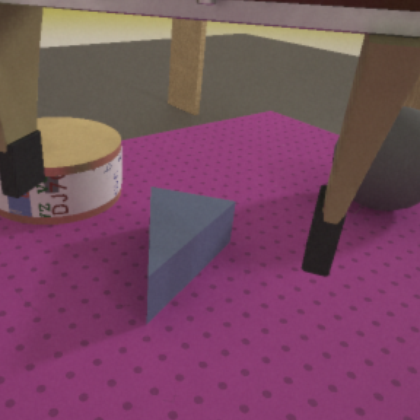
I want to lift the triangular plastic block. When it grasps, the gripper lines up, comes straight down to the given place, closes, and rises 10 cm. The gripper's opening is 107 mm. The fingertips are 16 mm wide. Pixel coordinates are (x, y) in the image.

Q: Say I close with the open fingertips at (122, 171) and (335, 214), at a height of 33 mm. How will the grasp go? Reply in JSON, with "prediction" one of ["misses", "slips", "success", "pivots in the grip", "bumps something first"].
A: {"prediction": "misses"}
